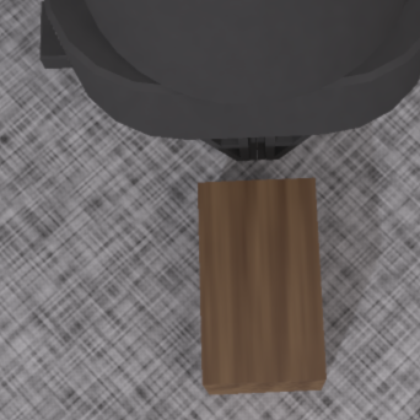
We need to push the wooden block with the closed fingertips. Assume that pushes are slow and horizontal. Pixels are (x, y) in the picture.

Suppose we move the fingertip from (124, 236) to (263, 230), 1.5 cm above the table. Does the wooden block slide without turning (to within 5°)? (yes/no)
no

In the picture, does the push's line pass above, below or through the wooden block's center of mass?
Above it

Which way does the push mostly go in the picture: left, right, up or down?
right
